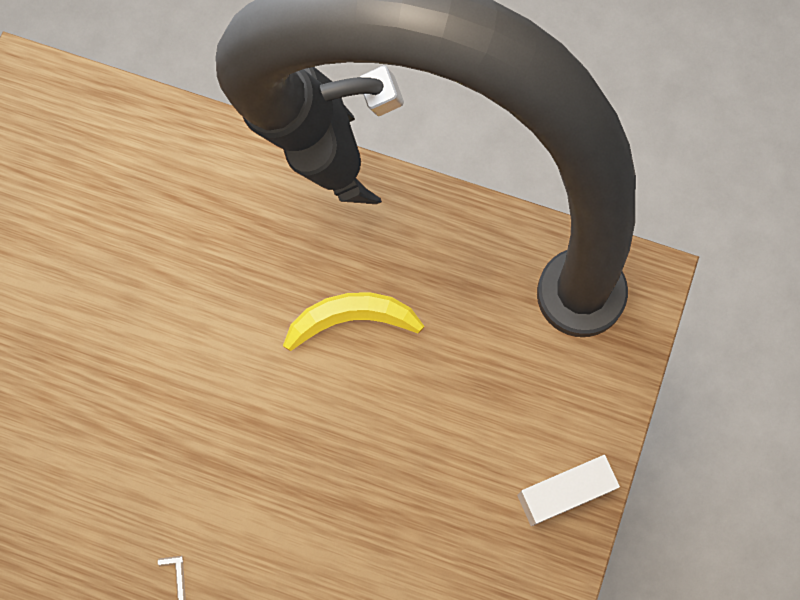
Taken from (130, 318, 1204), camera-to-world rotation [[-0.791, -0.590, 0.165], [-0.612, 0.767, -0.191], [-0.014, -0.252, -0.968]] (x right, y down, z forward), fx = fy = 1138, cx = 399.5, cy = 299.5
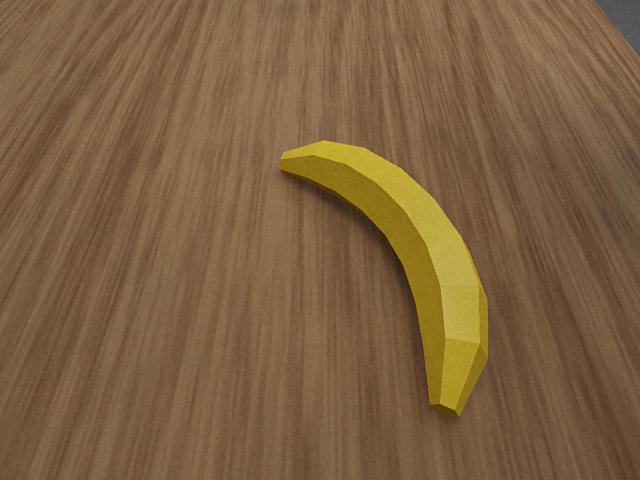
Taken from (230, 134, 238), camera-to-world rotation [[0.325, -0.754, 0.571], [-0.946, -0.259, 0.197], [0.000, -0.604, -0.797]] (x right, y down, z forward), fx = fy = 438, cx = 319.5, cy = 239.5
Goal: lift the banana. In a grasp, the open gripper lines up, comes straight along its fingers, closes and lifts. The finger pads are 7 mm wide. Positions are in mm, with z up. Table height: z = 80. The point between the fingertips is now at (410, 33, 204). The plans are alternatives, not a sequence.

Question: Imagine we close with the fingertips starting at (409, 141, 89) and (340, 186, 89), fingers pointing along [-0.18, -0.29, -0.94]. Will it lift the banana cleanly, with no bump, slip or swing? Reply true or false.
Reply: true

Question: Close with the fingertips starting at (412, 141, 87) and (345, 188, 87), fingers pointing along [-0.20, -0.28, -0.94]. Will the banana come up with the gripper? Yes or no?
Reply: Yes

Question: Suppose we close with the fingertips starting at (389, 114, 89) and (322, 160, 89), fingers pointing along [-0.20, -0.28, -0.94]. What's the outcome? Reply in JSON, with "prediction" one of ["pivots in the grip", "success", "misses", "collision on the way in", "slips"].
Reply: {"prediction": "success"}

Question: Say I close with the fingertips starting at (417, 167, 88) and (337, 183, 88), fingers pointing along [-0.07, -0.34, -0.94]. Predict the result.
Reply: It's held firmly, and lifts cleanly.

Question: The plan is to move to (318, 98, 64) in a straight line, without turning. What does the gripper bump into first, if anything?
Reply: The banana

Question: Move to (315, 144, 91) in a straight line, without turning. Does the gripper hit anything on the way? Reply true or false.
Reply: true
